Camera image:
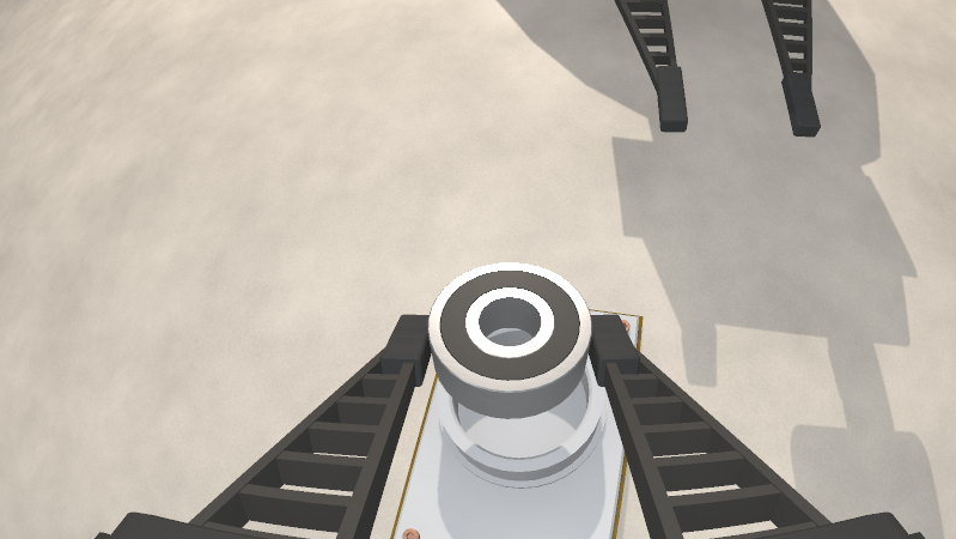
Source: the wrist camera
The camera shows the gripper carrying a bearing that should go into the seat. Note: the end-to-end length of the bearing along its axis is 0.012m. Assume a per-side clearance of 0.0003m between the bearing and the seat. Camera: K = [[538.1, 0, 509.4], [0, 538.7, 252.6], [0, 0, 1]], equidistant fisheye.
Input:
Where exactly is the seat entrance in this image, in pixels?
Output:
x=520, y=390
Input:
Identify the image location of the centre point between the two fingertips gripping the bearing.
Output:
x=509, y=328
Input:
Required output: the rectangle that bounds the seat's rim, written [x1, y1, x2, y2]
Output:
[452, 329, 589, 456]
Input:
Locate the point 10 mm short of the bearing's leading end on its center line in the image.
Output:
x=509, y=327
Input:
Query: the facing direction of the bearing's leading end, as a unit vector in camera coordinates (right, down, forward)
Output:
[0.00, 0.71, 0.70]
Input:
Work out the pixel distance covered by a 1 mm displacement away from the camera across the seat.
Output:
3.2
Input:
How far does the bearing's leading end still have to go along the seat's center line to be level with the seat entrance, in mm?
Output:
21.6 mm
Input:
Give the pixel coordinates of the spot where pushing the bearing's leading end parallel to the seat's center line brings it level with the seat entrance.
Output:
x=514, y=381
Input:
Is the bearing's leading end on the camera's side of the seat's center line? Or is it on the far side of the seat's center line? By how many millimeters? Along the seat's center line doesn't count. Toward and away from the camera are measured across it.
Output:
Far side, 2.8 mm
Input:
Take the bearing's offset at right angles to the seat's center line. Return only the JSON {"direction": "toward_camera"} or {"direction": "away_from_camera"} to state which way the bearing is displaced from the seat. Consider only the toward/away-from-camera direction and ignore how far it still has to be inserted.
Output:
{"direction": "away_from_camera"}
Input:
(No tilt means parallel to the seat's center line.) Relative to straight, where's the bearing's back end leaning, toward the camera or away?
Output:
It's leaning away from the camera.
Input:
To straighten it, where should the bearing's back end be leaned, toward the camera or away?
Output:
It should be leaned toward the camera.
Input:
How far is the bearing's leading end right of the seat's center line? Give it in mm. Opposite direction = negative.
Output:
-1.2
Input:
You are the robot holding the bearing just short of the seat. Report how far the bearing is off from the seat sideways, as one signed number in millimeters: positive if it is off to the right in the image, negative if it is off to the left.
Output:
-1.2 mm
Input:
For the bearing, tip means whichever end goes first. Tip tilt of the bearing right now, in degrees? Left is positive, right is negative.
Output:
+5°
